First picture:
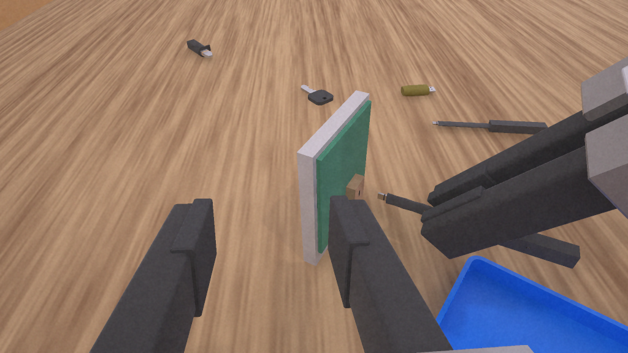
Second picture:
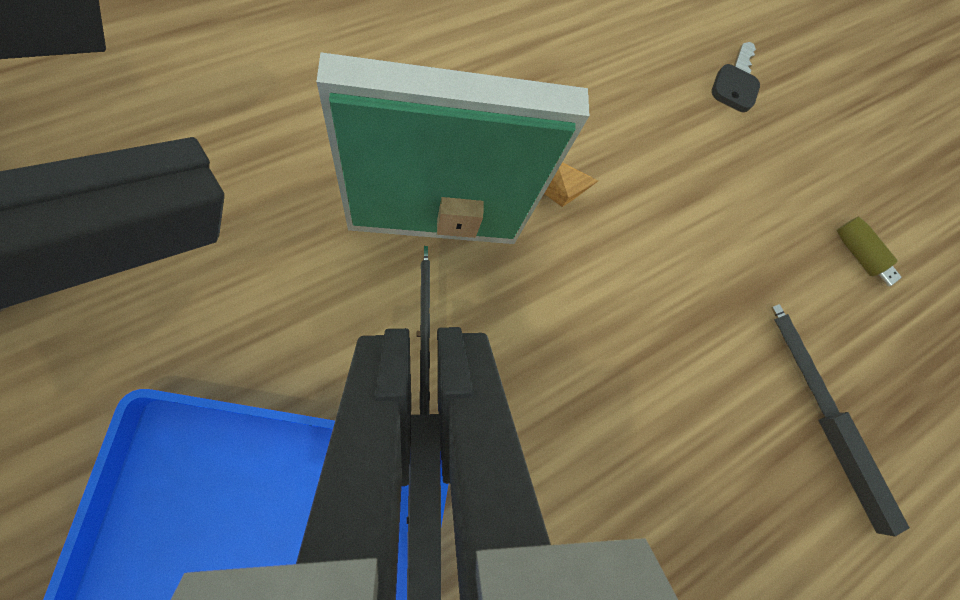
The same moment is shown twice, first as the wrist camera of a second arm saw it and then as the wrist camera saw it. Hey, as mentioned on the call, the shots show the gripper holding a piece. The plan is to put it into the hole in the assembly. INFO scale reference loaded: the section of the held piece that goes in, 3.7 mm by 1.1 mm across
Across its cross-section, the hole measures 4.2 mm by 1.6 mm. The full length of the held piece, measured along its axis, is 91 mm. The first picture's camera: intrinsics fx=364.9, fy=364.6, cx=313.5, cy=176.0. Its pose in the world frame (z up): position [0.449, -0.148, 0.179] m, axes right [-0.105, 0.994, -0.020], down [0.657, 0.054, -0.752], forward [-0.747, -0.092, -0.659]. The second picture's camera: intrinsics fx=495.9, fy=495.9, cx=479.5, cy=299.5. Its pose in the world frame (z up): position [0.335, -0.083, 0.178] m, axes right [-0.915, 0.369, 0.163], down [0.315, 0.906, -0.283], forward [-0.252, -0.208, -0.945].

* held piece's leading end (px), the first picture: (377, 195)
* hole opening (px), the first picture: (359, 193)
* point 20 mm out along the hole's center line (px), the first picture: (391, 204)
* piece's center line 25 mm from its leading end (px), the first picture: (425, 210)
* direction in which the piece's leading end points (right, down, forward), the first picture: [-0.90, -0.28, 0.35]
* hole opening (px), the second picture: (459, 226)
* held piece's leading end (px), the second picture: (425, 248)
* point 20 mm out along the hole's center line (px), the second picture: (457, 284)
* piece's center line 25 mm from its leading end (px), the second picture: (425, 332)
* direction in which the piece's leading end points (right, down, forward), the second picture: [-0.03, -0.96, 0.28]
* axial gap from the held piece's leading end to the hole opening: 14.5 mm
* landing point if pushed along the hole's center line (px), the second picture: (427, 202)
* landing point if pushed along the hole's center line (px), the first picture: (352, 186)
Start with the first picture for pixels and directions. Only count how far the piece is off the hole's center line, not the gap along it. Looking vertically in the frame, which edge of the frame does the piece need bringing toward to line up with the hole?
The bottom edge
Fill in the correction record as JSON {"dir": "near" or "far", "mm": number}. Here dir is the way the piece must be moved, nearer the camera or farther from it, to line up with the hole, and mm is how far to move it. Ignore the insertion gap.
{"dir": "far", "mm": 18.0}
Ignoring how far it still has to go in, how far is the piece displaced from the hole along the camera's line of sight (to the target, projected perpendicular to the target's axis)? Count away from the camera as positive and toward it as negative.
-18.0 mm
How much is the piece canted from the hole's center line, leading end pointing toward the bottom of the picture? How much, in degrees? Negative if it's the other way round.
1.7
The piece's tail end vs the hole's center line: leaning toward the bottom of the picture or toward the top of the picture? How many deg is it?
1.7° up
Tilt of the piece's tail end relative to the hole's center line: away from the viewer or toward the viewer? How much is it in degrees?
1.9° away
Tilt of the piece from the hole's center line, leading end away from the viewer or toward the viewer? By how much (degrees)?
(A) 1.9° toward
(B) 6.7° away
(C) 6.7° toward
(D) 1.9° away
A
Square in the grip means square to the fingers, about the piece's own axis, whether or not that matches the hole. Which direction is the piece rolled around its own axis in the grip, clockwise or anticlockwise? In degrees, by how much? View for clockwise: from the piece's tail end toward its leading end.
Hard to tell from this view: somewhere between 24.0° clockwise and 5.0° anticlockwise. I'd look again from closer, or from another side.
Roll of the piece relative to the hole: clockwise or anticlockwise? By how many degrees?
Unclear from this view: probably between 13.0° clockwise and 17.0° anticlockwise. I'd look again from closer, or from another side.
